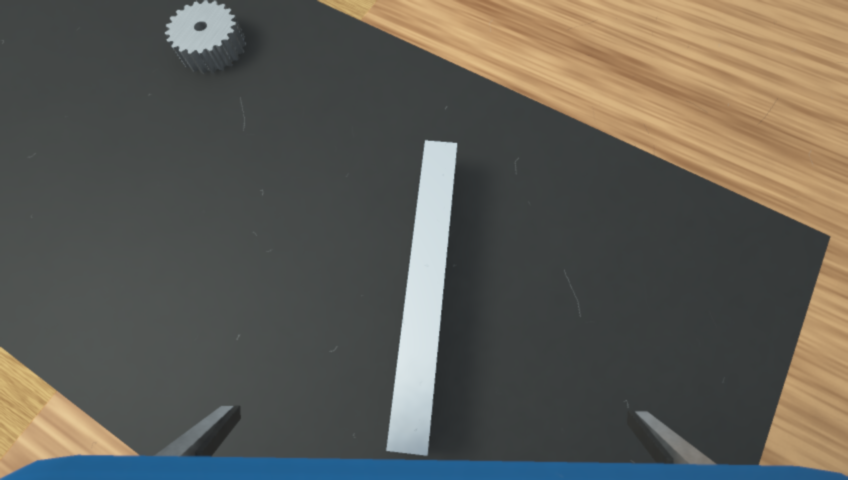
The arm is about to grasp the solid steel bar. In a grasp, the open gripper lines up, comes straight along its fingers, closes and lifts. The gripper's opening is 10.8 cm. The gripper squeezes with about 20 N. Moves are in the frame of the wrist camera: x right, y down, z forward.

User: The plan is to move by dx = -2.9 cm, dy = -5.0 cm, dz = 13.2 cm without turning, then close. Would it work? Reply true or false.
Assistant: false

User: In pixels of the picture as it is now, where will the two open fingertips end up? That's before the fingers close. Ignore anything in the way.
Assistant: (281, 236) and (473, 237)
